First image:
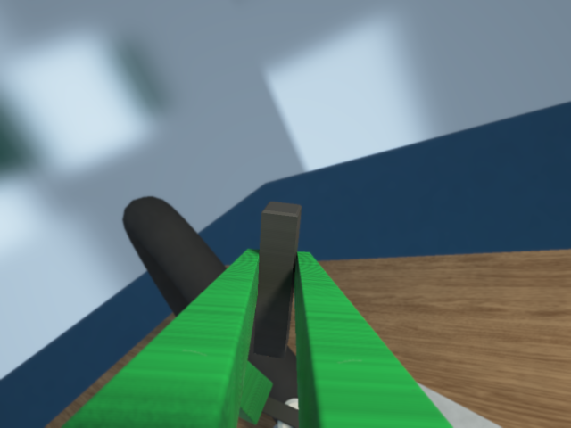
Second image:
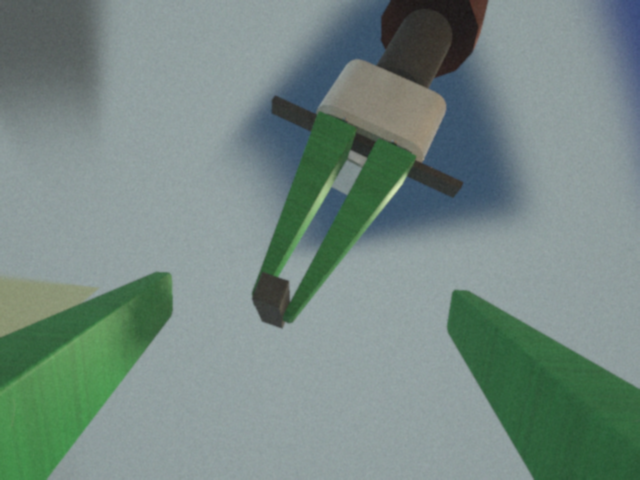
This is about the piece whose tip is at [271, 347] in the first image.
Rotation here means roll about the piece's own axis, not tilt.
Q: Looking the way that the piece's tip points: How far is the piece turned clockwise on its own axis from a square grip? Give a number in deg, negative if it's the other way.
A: 8
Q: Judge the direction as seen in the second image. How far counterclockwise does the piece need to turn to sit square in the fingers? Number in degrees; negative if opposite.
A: -8
